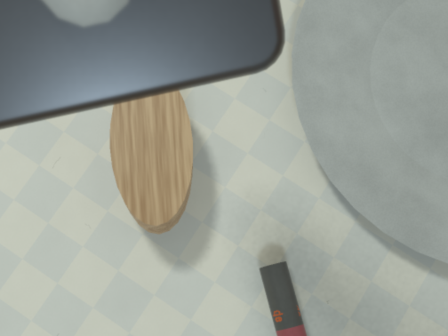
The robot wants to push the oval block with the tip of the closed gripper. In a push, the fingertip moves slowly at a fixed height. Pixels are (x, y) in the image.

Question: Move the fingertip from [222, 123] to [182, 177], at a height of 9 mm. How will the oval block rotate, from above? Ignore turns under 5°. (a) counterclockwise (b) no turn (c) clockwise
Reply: c

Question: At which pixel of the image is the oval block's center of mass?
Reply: [152, 151]

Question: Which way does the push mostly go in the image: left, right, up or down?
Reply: down
